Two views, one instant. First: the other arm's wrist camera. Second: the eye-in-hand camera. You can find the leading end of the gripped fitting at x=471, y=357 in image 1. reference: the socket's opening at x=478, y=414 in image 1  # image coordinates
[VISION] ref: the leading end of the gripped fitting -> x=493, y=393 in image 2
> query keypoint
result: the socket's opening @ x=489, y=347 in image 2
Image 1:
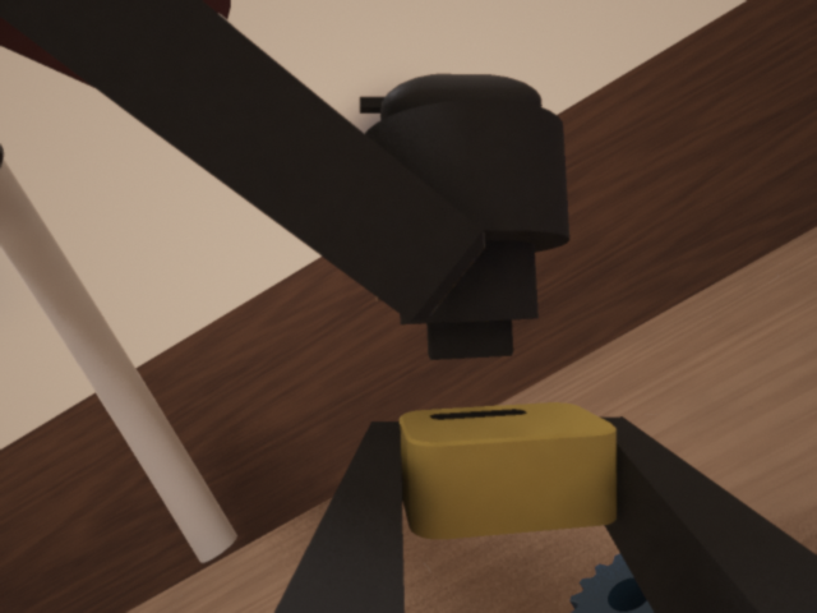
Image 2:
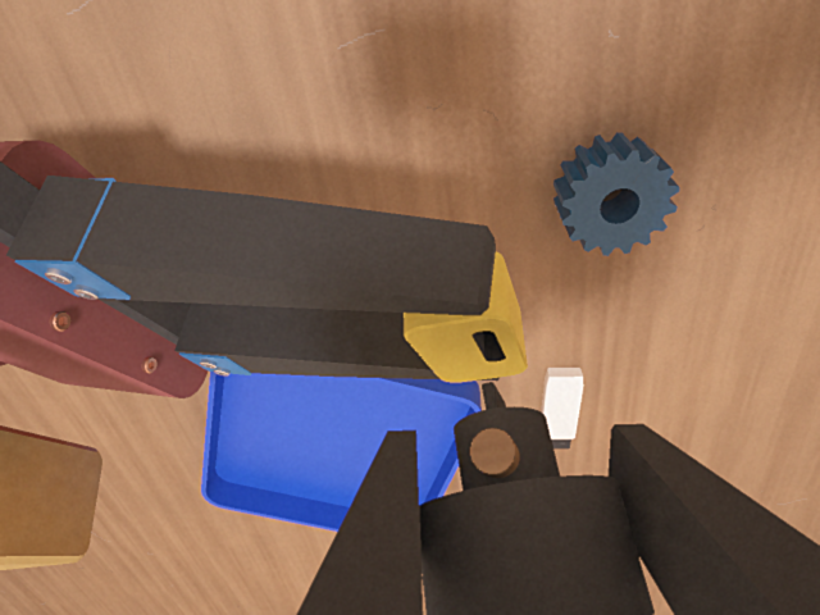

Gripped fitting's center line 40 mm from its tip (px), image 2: x=535, y=609
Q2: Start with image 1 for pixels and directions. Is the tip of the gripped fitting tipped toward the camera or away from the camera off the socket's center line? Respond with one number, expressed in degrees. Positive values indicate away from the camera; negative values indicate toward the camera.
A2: -5
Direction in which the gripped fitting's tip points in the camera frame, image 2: [-0.11, -0.87, 0.47]
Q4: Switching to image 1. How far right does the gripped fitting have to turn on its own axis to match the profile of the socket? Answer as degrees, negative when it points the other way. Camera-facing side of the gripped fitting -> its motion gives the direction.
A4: 0
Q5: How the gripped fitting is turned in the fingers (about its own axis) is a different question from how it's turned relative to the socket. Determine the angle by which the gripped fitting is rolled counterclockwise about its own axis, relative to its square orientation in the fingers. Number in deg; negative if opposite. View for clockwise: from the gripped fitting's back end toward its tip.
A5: 17
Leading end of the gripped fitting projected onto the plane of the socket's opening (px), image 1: x=472, y=414
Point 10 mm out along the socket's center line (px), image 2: x=494, y=390
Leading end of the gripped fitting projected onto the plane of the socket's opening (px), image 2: x=489, y=345
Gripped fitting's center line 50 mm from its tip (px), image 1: x=458, y=102
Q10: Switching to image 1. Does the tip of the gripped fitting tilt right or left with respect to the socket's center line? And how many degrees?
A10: Right, 1°
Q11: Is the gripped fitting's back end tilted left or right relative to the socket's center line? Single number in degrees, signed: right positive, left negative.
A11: -1
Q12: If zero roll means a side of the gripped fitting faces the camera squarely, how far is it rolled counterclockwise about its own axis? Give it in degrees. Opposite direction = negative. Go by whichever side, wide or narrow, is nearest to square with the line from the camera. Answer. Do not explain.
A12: 13
